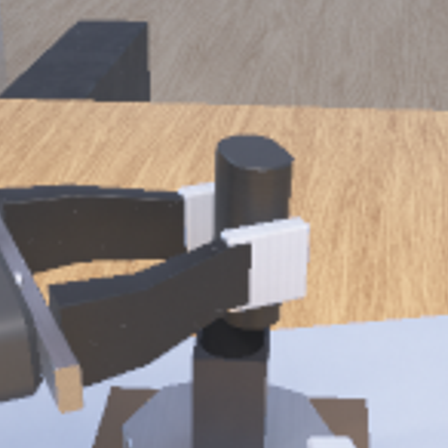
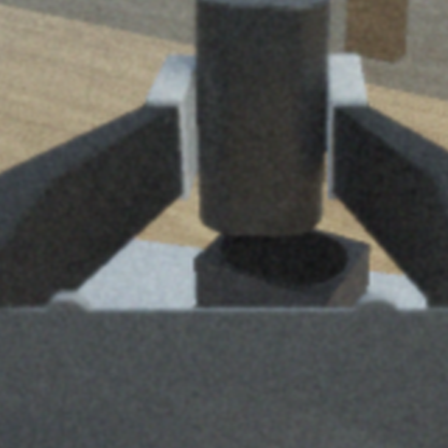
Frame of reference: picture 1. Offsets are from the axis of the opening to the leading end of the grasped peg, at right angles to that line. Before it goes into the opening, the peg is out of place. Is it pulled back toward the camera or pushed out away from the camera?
Pushed out
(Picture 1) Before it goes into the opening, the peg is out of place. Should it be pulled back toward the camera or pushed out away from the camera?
Pulled back
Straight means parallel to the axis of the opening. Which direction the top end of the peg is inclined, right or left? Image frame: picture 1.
It is inclined to the right.
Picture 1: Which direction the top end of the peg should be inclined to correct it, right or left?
It should be inclined to the left.
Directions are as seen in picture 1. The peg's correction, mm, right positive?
-3.4 mm
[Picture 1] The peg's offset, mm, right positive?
3.4 mm
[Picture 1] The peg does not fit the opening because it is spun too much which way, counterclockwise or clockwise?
counterclockwise
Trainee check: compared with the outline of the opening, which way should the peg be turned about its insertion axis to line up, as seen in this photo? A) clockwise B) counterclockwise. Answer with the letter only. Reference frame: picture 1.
A
